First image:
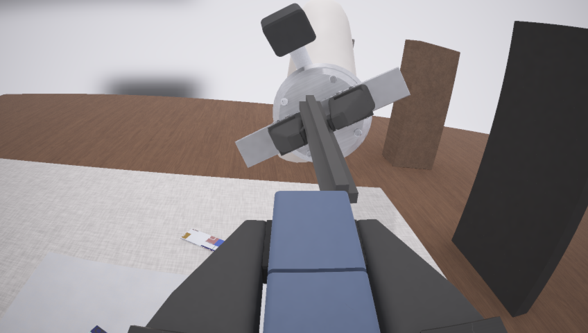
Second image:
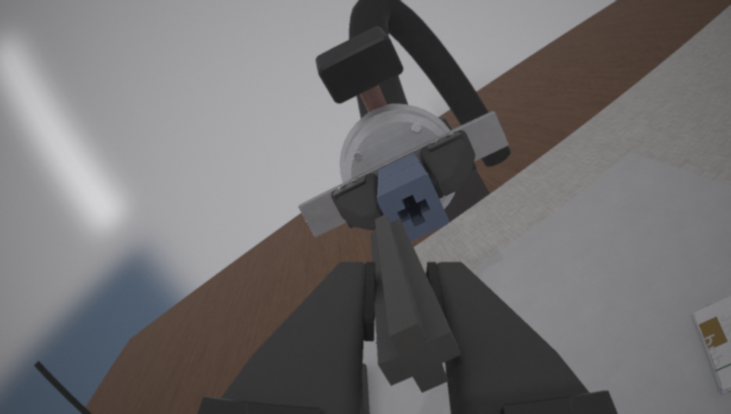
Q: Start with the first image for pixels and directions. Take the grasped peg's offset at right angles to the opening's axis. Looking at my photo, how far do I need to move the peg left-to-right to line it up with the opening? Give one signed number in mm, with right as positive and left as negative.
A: -10.1 mm
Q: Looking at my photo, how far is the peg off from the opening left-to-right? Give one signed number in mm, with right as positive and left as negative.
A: +10.1 mm
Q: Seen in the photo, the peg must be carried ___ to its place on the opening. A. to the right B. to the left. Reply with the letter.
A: B
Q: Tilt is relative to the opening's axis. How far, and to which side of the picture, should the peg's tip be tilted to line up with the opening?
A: 4° to the left
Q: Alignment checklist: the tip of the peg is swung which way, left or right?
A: right
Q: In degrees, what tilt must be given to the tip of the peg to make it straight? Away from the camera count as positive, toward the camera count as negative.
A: -5°
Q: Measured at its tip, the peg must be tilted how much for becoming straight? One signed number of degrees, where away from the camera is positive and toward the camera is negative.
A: -5°
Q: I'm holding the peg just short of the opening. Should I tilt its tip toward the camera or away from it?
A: Toward the camera.
